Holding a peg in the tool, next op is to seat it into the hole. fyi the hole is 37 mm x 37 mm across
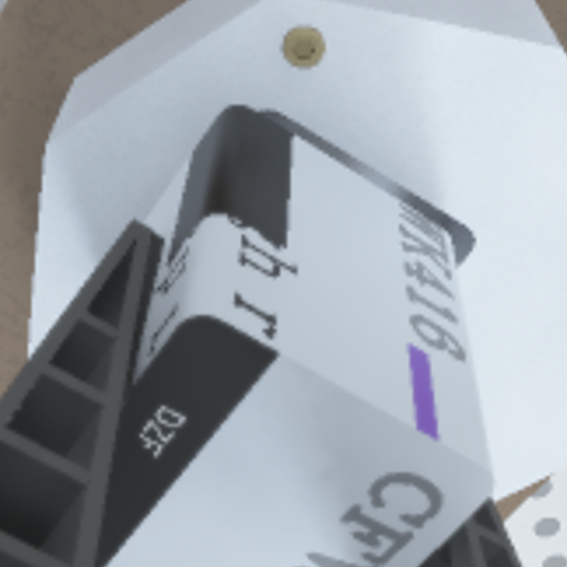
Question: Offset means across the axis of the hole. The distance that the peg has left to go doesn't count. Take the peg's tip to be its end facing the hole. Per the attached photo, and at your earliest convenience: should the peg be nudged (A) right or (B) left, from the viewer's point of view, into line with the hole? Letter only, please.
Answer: A
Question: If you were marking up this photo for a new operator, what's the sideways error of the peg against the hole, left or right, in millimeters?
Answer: Left, 3.9 mm
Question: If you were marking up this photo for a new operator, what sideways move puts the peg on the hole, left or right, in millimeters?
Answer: Right, 3.9 mm
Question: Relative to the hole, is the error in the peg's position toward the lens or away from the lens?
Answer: Toward the lens
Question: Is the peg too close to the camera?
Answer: Yes.
